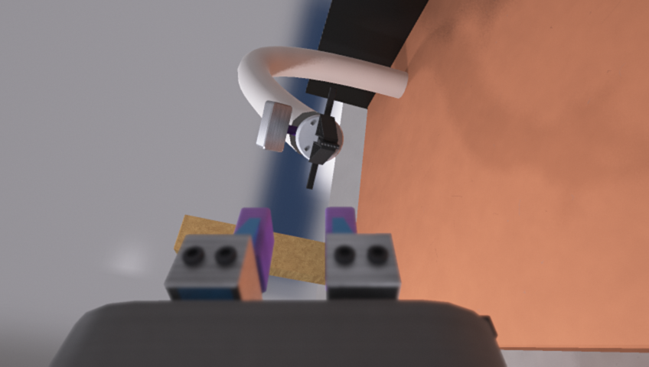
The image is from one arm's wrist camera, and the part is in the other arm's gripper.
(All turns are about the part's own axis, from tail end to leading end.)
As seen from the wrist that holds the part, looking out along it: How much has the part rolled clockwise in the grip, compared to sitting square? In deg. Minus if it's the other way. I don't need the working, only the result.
0
